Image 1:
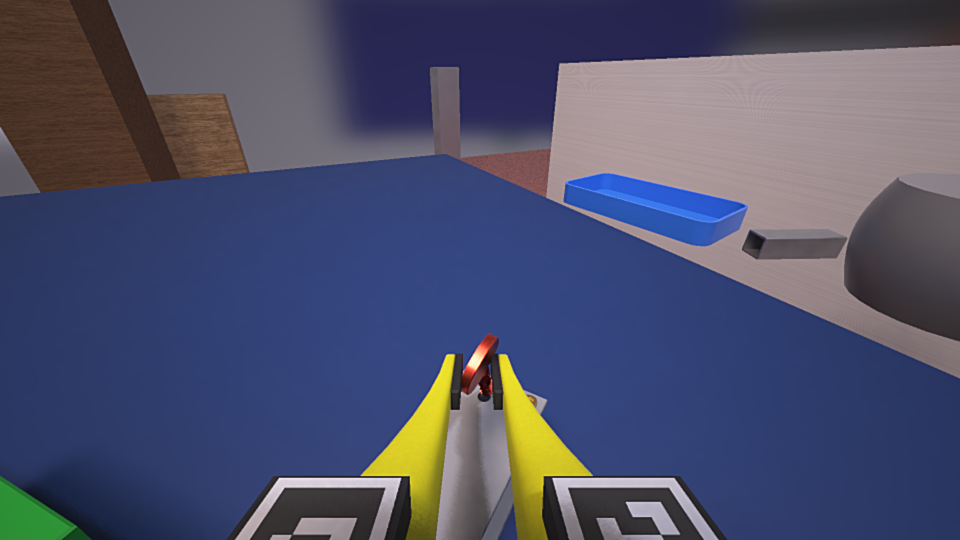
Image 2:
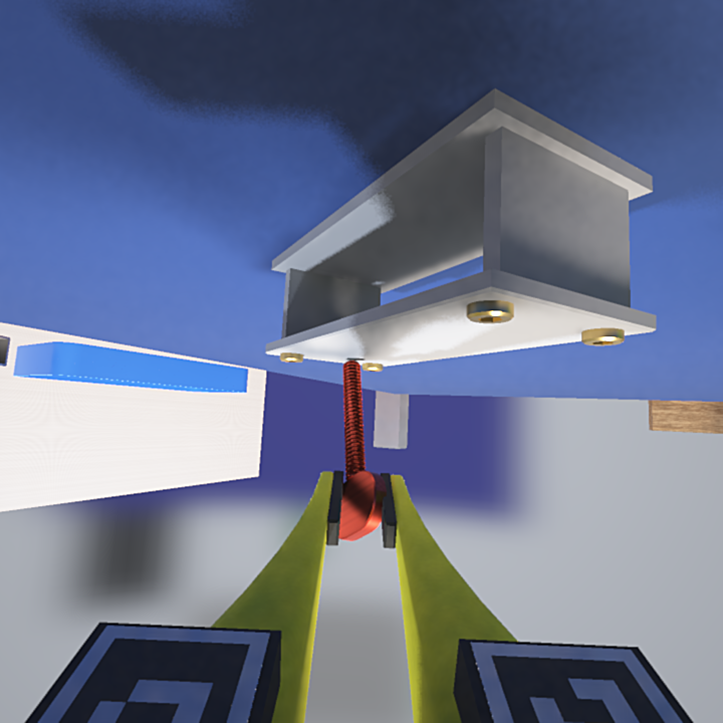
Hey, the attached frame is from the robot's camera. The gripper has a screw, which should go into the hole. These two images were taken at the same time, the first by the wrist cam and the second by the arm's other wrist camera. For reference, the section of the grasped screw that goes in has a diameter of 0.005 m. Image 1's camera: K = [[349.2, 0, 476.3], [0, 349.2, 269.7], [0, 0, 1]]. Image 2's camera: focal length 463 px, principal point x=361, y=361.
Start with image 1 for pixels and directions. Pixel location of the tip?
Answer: x=486, y=390

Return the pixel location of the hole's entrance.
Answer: x=484, y=396

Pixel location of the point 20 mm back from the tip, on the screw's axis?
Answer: x=483, y=378

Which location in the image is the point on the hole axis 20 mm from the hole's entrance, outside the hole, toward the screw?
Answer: x=484, y=358

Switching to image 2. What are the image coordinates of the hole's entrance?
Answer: x=355, y=359

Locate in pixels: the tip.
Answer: x=351, y=365

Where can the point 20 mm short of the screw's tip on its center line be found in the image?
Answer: x=353, y=428

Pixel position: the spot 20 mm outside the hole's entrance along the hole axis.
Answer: x=352, y=432

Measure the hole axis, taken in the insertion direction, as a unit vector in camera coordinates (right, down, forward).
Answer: [0.05, -0.99, 0.12]

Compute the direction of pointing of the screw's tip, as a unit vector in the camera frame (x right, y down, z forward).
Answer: [-0.04, -0.79, 0.62]

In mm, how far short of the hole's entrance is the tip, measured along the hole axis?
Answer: 2 mm

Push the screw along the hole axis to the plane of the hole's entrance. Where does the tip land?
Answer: x=351, y=359

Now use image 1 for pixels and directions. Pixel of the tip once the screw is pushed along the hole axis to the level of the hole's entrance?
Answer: x=486, y=393

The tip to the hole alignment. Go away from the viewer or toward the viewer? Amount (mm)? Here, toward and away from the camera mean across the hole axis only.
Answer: 2 mm toward

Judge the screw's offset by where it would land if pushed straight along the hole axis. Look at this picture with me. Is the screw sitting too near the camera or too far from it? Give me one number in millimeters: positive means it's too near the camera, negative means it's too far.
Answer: -2 mm

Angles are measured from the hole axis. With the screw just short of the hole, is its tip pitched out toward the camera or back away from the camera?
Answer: Back away from the camera

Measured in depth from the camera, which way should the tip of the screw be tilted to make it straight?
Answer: Toward the camera

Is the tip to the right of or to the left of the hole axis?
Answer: Right
